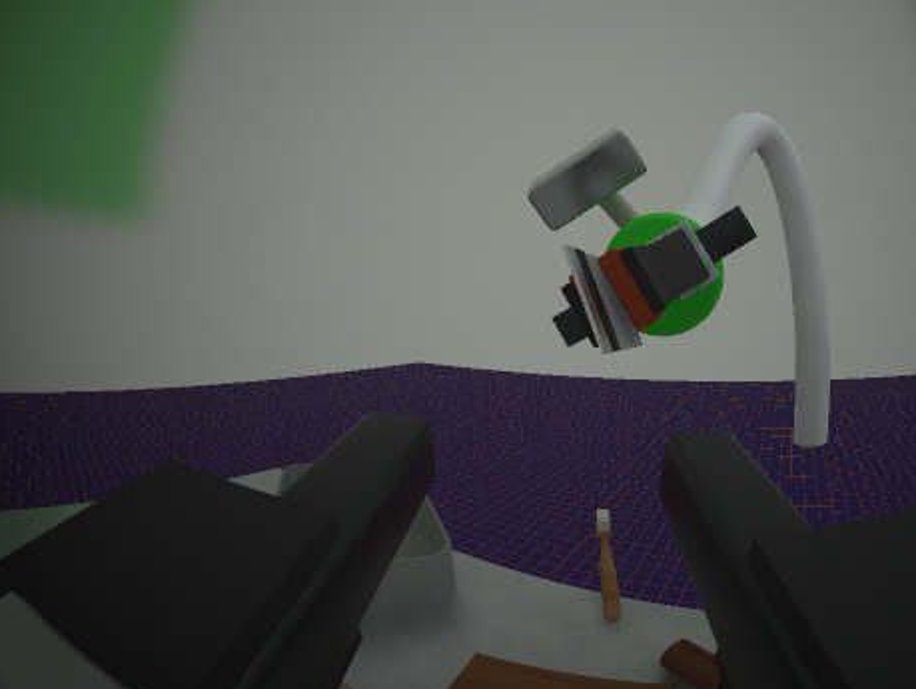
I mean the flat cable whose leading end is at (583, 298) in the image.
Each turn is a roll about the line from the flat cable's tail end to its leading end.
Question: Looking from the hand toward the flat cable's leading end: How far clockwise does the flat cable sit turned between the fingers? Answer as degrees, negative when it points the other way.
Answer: -7
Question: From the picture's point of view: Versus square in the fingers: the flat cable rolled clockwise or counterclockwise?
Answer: clockwise
